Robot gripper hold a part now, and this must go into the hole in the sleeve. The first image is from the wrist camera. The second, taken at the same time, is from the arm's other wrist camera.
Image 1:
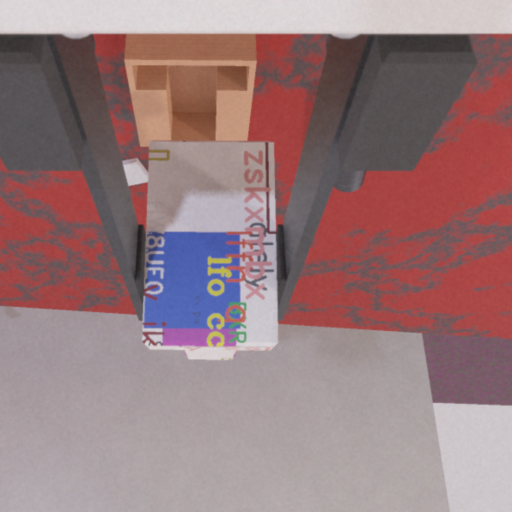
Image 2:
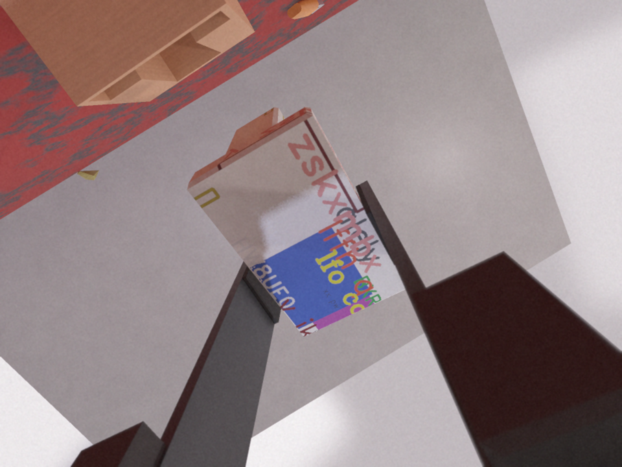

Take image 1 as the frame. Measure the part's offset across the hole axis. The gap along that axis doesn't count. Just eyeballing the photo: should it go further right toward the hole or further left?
It should go further left.

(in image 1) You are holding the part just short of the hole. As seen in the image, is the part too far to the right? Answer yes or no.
Yes

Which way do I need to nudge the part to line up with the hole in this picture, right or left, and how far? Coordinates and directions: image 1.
Left, 7.6 mm

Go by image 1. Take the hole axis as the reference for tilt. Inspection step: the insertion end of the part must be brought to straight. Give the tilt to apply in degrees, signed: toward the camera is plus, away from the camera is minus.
-9°

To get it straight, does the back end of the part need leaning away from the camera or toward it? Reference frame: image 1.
Toward the camera

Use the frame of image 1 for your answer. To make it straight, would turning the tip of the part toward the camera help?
No
